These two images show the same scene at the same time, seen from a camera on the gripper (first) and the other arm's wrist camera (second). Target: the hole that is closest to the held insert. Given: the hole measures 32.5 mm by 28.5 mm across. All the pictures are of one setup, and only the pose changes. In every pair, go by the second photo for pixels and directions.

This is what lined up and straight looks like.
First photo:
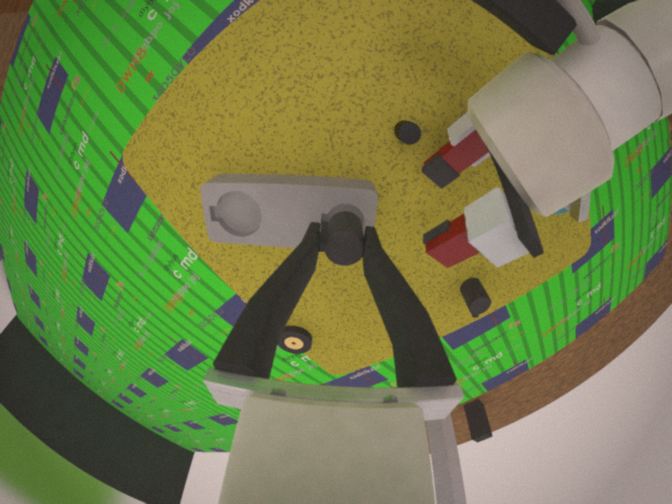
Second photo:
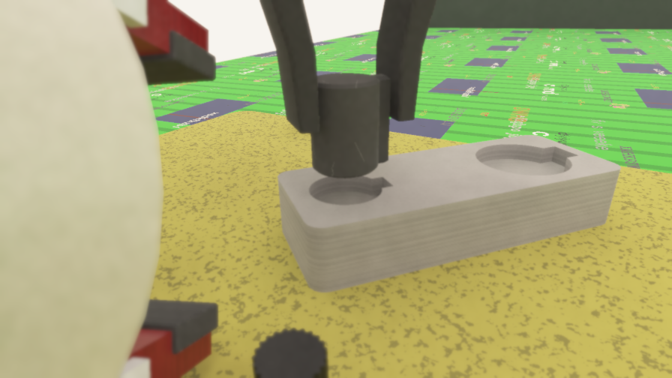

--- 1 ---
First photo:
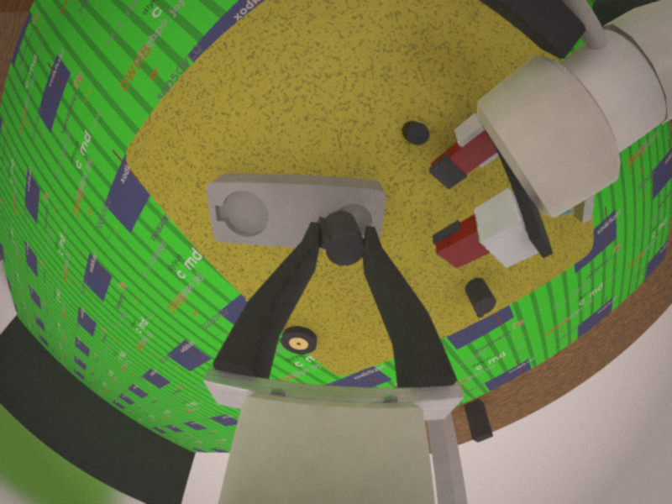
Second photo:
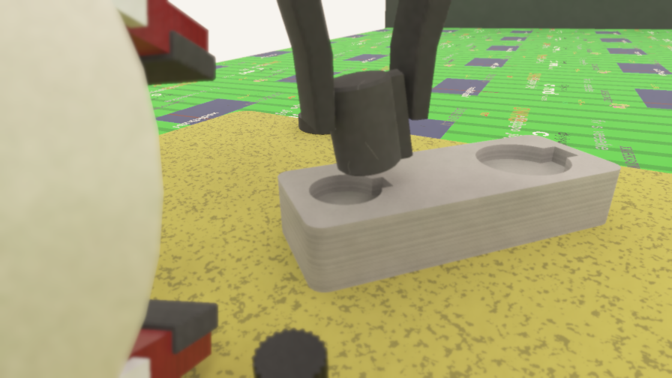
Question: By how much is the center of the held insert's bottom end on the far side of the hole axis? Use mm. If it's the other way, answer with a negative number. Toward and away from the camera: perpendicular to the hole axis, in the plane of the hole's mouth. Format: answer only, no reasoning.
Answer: 3.8

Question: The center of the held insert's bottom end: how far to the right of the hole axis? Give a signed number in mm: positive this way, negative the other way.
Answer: 9.3

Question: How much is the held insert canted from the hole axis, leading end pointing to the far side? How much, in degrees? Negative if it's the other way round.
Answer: 2.0

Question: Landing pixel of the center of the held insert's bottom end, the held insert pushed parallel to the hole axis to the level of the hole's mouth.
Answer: (369, 184)

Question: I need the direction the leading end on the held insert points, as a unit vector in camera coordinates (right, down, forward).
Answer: [0.19, 0.88, 0.43]

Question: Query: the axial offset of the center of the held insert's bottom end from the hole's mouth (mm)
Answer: 9.0
